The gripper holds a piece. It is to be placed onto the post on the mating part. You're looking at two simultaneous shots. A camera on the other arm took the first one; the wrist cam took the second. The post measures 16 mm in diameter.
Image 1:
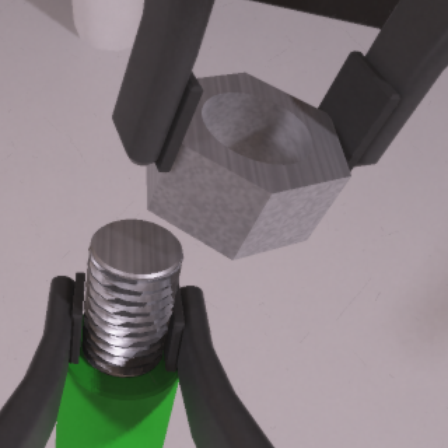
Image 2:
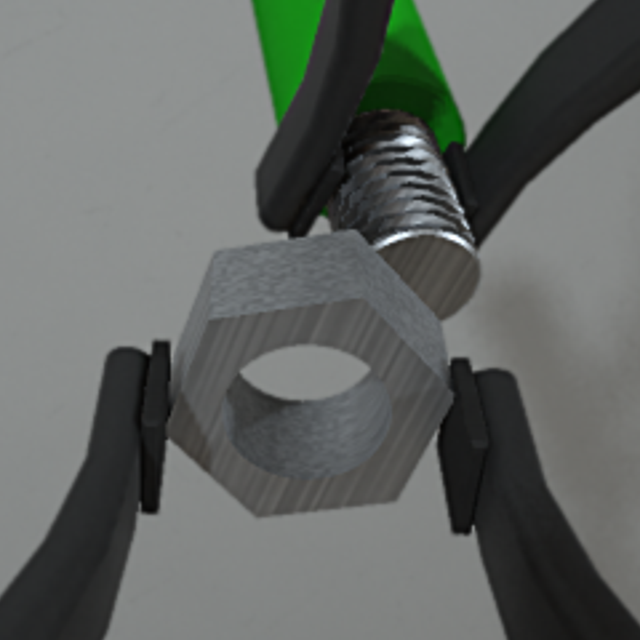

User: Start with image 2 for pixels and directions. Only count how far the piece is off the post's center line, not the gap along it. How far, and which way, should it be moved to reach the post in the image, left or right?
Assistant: 13.4 mm right
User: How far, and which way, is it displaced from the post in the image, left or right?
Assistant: 13.4 mm left
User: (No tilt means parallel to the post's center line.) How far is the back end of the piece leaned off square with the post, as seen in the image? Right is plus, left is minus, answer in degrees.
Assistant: -4°
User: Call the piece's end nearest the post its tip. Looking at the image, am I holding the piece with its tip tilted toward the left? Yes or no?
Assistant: No
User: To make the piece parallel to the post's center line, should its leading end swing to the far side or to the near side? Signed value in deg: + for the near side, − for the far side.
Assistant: 11
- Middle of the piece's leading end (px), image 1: (222, 194)
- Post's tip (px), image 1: (136, 245)
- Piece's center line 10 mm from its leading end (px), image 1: (247, 146)
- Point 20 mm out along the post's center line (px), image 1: (151, 138)
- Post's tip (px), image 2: (415, 284)
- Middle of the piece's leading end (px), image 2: (303, 338)
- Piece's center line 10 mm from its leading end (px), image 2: (305, 393)
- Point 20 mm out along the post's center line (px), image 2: (453, 412)
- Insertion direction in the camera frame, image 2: [-0.04, -0.66, 0.75]
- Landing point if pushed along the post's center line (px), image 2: (294, 290)
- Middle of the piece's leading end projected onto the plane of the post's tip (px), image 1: (213, 233)
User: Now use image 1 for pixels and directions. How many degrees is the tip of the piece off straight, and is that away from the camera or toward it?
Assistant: 5°, away from the camera
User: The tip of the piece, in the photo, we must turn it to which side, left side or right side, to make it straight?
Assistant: right
